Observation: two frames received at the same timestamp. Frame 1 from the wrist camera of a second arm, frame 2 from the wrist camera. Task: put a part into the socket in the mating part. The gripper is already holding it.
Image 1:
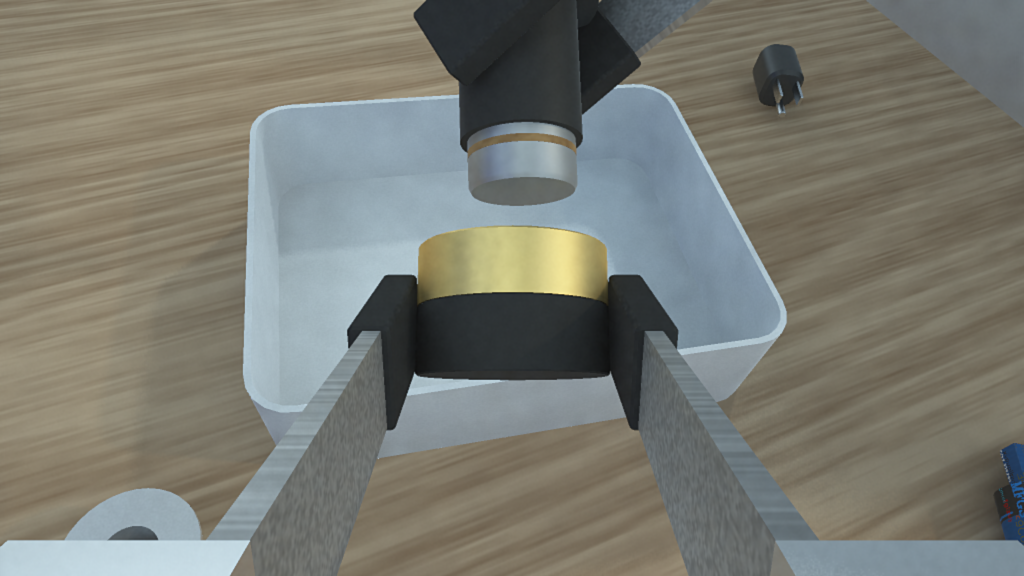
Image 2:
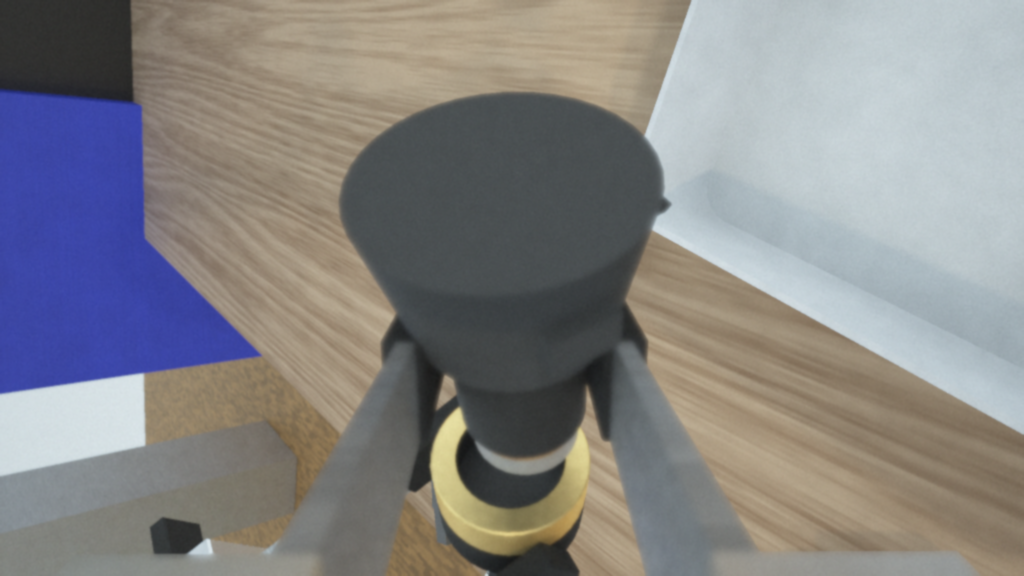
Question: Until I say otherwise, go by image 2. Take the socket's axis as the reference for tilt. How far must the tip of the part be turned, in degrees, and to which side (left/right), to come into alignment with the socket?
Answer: 4 degrees, left

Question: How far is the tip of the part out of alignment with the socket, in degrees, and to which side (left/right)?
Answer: 4 degrees, right

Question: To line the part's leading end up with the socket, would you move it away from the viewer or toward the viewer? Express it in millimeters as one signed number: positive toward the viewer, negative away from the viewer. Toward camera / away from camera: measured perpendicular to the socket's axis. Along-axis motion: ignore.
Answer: -0.6
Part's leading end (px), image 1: [523, 192]
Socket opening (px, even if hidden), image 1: [512, 250]
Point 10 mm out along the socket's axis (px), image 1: [512, 200]
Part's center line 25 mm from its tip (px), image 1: [518, 73]
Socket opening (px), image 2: [510, 455]
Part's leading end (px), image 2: [526, 428]
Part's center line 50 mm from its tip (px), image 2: [508, 258]
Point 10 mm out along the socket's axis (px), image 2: [510, 432]
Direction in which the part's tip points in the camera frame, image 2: [0.07, 0.67, 0.74]
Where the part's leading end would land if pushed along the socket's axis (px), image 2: [525, 457]
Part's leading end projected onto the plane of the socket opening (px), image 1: [523, 254]
